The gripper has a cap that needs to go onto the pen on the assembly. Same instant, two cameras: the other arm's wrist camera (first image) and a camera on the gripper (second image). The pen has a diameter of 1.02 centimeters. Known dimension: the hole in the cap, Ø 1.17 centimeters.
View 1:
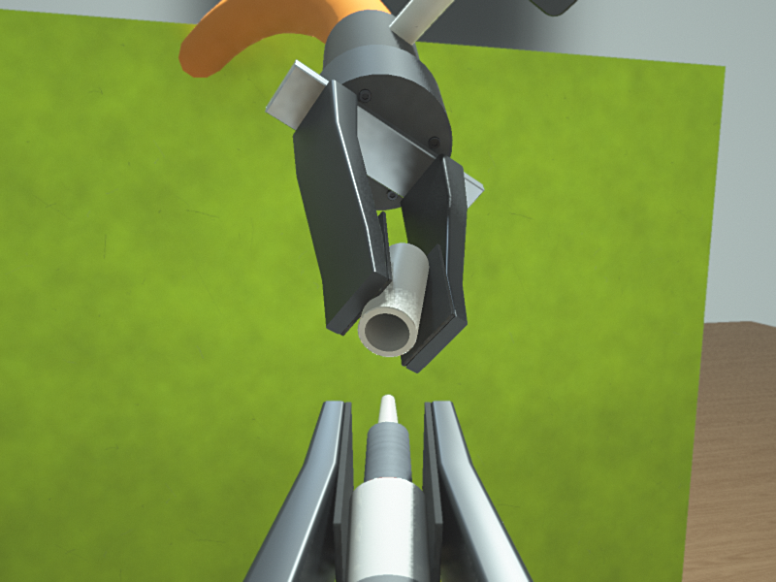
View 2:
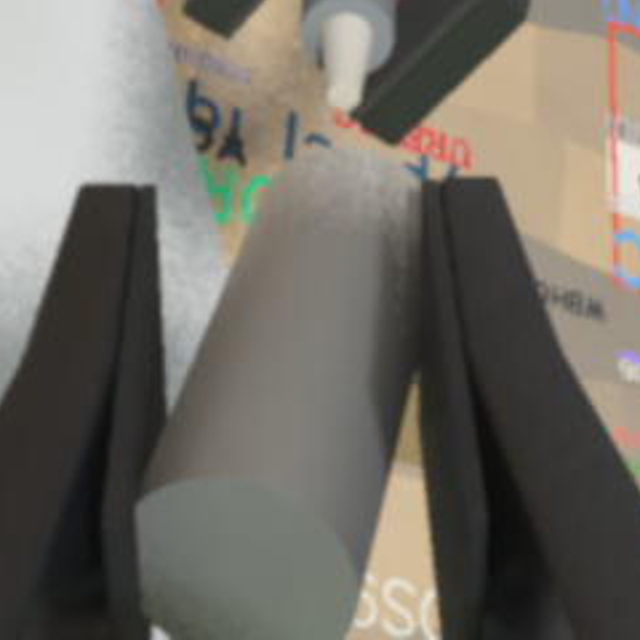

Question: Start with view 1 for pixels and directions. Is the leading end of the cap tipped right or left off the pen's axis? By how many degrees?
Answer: 7.7° left
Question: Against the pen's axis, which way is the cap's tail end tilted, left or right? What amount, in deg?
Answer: 7.7° right
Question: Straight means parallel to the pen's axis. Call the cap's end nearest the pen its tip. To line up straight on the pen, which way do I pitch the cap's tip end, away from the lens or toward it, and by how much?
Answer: Away from the lens, 6.0°
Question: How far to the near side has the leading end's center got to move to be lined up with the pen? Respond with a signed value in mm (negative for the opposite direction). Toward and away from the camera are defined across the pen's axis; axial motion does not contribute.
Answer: -1.7
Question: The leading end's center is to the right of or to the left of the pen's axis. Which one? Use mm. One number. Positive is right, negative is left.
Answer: -0.2
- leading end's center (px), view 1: (387, 332)
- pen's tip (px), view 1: (387, 399)
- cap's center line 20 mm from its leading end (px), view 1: (396, 294)
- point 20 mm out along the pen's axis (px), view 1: (387, 344)
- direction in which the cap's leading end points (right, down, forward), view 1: [-0.13, 0.49, -0.86]
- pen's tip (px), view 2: (343, 95)
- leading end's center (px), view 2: (351, 226)
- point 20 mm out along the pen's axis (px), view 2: (337, 222)
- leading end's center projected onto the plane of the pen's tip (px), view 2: (356, 84)
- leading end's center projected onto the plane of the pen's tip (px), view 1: (386, 394)
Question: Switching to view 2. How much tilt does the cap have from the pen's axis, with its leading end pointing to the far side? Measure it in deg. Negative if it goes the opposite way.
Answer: -0.6
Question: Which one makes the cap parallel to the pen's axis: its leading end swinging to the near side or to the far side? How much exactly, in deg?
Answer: 0.6° to the far side
